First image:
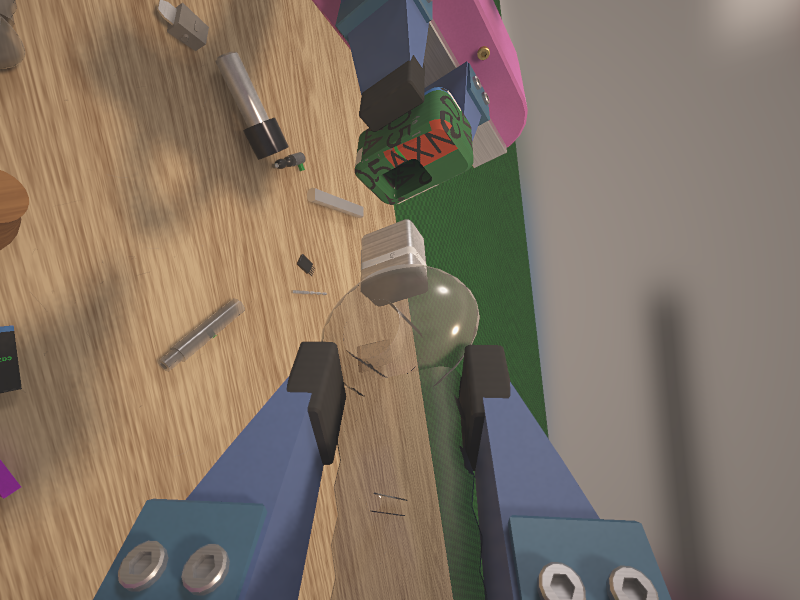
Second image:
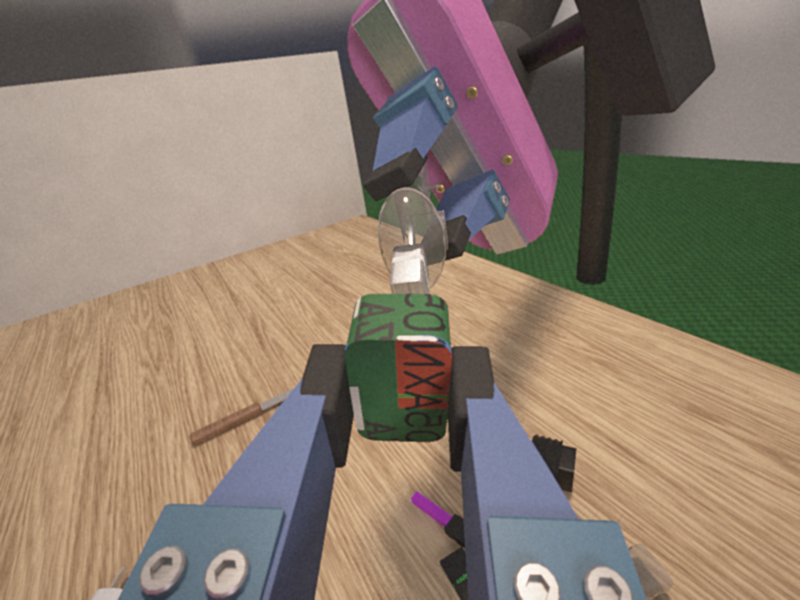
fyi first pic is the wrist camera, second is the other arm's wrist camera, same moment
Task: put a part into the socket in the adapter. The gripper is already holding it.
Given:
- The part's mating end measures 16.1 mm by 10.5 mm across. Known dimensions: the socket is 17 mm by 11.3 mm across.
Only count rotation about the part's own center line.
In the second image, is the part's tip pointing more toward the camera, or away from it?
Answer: Toward
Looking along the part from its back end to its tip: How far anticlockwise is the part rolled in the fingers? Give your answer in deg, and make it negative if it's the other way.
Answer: 24
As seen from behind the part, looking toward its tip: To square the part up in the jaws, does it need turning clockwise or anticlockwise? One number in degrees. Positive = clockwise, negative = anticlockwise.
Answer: 24
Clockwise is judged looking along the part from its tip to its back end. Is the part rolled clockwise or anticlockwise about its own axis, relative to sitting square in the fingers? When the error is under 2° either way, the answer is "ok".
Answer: Clockwise
